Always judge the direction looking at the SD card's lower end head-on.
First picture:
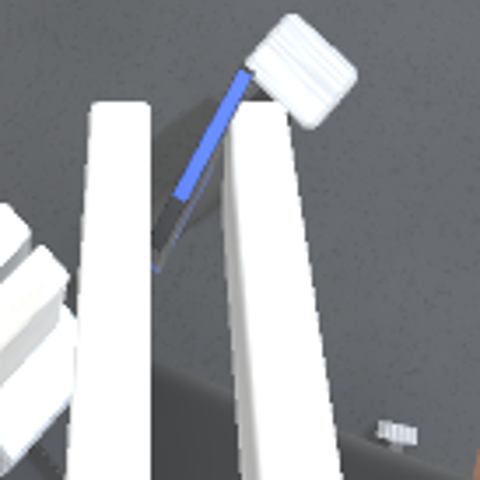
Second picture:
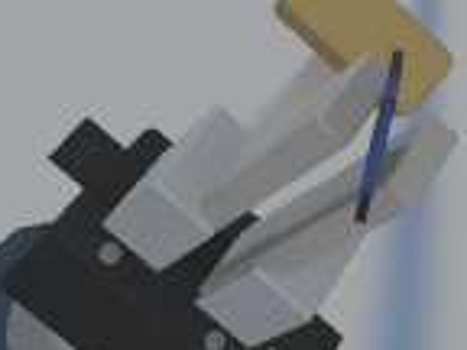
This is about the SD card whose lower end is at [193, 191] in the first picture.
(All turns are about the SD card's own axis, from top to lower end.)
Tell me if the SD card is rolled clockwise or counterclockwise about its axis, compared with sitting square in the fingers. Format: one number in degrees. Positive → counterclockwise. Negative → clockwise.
30
